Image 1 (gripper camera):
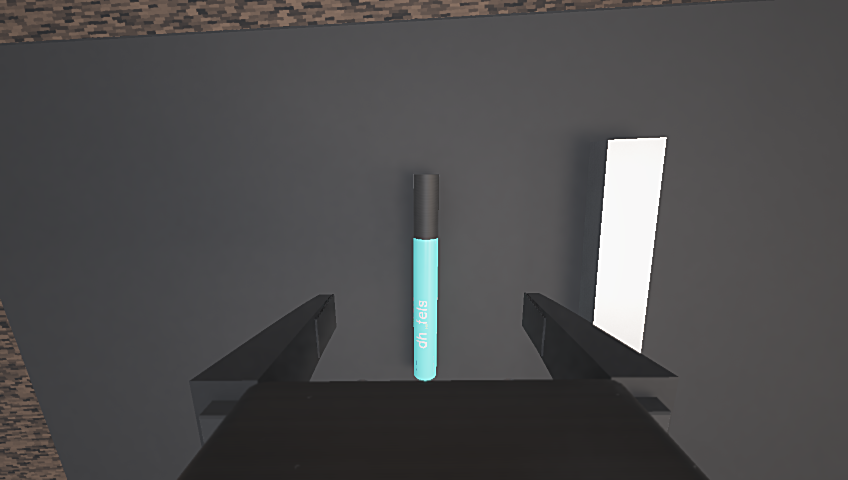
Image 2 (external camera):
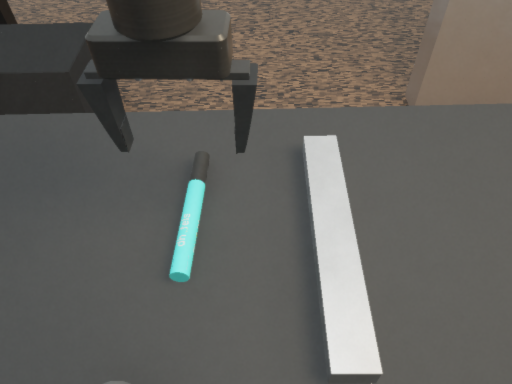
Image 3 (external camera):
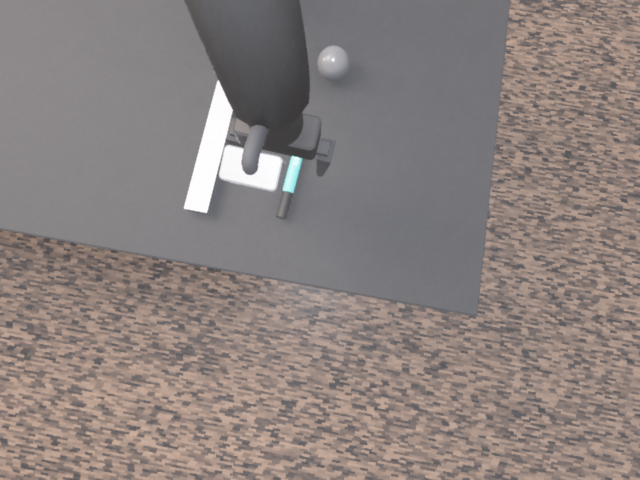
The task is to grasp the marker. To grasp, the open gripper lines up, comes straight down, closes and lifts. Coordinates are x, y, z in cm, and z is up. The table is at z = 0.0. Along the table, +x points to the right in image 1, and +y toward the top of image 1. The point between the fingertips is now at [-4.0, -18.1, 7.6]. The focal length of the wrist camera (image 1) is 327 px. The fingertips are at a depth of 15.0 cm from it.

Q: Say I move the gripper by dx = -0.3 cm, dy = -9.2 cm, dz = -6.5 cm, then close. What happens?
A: The fingers miss it, and close on air.
